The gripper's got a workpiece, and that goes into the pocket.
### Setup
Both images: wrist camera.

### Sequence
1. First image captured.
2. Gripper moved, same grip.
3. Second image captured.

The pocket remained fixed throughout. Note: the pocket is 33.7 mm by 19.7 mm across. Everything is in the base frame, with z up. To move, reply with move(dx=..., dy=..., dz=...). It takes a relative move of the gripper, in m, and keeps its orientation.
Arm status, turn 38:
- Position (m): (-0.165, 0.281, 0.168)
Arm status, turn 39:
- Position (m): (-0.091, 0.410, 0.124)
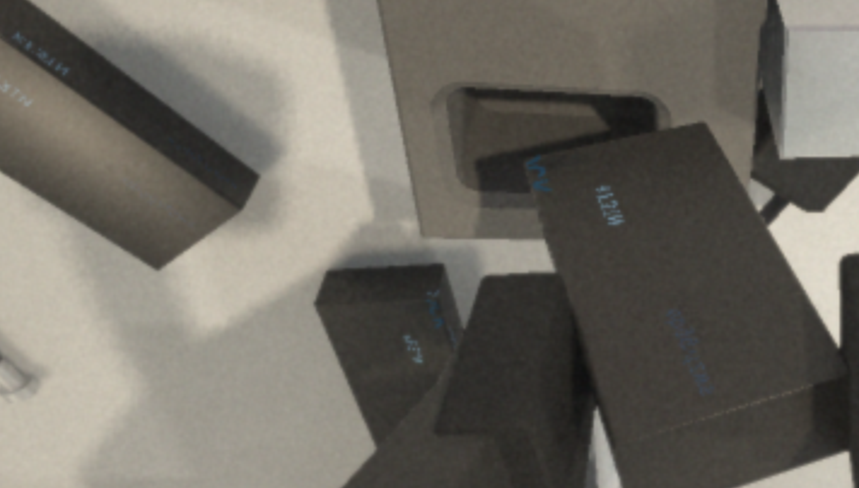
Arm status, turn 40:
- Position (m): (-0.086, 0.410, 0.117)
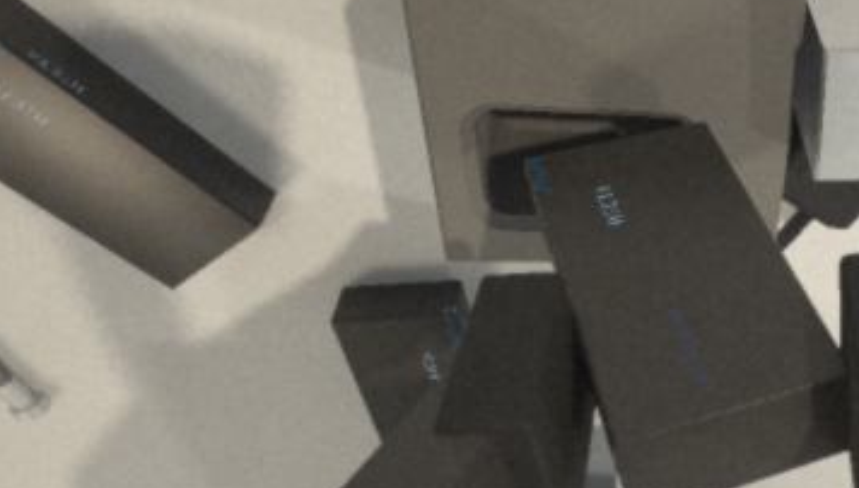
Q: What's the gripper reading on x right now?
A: -0.086 m
